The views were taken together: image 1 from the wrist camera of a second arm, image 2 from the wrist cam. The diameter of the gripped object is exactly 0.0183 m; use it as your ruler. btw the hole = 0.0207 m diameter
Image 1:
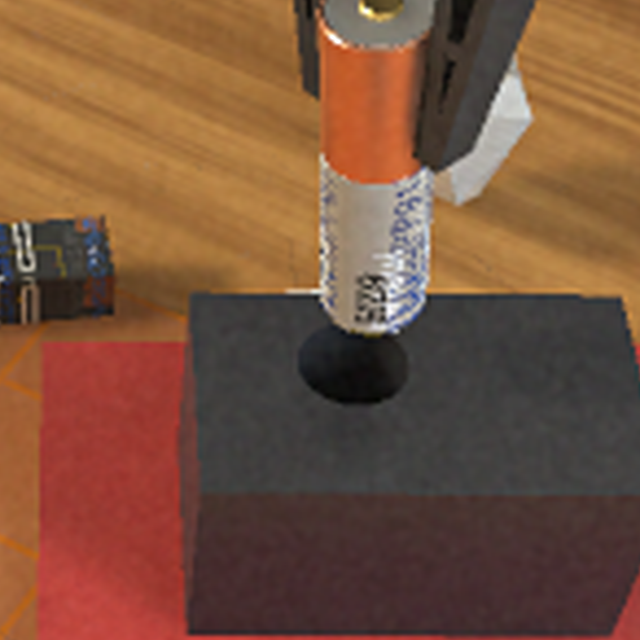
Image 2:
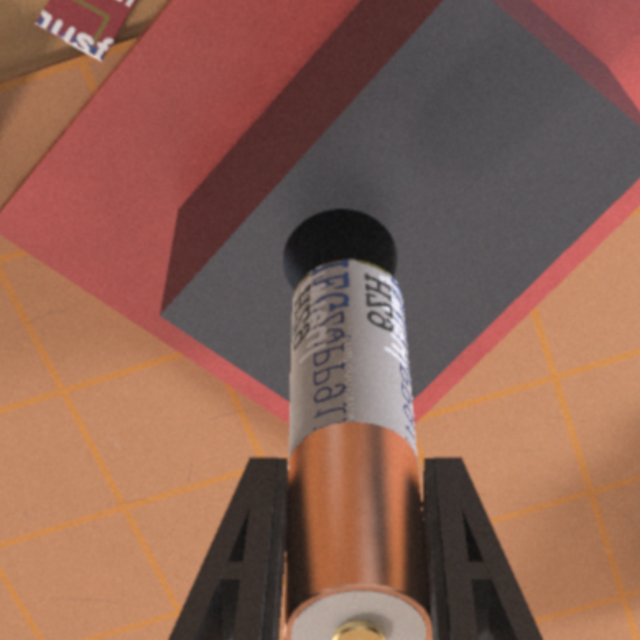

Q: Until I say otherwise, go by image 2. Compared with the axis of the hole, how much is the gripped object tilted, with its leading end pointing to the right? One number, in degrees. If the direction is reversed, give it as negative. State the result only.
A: 2

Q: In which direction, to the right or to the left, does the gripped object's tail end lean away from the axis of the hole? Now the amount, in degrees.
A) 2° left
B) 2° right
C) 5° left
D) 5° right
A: A

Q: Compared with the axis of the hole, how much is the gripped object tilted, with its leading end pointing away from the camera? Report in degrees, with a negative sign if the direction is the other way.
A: -8

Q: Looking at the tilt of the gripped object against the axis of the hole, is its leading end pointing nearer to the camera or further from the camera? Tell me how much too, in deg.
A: Nearer, 8°

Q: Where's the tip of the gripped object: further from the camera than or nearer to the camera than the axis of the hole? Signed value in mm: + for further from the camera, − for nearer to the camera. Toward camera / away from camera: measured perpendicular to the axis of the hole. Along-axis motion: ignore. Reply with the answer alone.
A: -1.2

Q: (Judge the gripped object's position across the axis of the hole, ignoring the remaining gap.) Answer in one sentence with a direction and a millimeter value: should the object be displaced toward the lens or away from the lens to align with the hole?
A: It should be displaced 1.2 mm away from the lens.

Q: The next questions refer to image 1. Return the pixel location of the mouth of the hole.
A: x=353, y=363

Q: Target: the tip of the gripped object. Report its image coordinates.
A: x=372, y=296

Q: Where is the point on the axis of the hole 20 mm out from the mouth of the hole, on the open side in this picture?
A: x=368, y=286

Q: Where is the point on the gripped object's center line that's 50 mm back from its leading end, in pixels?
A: x=379, y=84

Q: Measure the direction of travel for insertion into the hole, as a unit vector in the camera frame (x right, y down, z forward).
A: [-0.01, 0.61, 0.79]

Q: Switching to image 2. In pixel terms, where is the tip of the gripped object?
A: x=347, y=302

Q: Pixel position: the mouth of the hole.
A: x=340, y=260

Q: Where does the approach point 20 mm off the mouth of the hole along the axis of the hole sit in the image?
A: x=345, y=317

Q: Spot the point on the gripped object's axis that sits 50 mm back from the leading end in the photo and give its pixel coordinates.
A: x=355, y=539

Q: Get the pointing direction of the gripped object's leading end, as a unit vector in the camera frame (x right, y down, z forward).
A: [-0.03, -0.55, 0.84]

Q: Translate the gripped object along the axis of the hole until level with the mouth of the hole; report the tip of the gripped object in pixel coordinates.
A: x=343, y=254

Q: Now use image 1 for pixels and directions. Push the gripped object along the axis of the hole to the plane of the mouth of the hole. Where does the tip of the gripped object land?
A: x=360, y=362

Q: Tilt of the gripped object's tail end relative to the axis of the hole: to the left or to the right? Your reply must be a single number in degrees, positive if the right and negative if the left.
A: -6

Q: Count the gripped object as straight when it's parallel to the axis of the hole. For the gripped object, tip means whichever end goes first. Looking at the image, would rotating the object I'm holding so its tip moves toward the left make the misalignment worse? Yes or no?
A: No
